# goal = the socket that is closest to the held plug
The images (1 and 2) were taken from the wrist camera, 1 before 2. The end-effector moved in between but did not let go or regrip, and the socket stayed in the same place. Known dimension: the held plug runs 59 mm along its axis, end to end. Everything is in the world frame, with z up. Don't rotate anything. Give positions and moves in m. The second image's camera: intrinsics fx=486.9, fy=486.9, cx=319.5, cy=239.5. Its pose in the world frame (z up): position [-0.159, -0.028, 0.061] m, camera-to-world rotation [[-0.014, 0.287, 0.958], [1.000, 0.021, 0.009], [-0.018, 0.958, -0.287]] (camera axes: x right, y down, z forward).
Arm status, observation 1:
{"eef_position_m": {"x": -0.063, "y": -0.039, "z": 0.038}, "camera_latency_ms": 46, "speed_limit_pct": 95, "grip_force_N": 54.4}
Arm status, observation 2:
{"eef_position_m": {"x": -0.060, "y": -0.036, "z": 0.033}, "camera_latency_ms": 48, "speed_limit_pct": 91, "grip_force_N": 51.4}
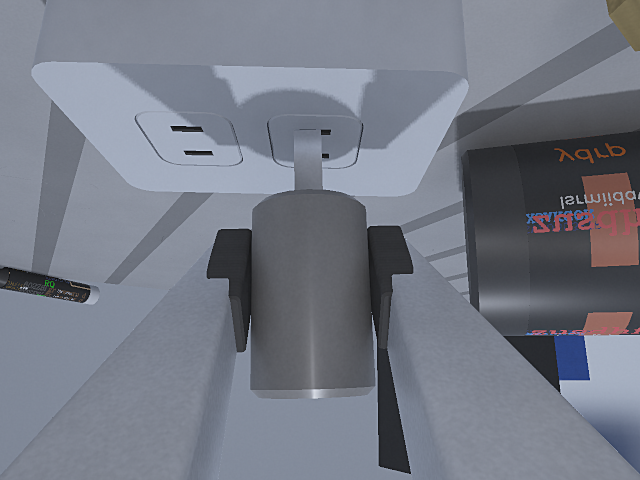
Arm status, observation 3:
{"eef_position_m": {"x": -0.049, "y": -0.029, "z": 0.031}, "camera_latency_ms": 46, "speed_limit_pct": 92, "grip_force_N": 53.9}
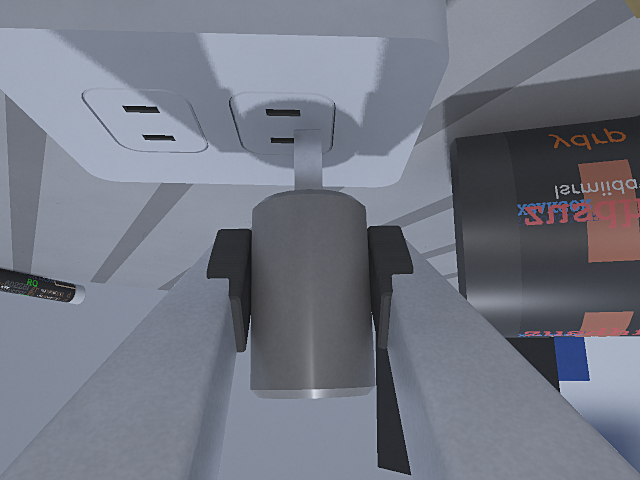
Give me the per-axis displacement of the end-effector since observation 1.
{"x": 0.014, "y": 0.010, "z": -0.007}
